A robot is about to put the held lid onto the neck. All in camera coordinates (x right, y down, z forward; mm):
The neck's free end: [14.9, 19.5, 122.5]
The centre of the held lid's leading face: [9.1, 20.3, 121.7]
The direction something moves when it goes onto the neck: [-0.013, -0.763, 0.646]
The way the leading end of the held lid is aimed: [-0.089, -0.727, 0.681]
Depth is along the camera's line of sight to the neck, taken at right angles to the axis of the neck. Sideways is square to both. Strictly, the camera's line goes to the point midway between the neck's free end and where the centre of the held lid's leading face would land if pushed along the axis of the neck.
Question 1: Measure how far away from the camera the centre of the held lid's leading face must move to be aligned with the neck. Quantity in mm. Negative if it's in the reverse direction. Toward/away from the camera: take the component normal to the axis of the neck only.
0.8
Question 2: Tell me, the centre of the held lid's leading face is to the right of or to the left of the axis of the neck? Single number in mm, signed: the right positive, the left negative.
-5.8
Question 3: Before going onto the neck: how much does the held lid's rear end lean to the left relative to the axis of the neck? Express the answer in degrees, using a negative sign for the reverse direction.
-4.7
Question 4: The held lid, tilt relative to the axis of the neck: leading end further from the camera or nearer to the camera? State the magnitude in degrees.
2.3° further
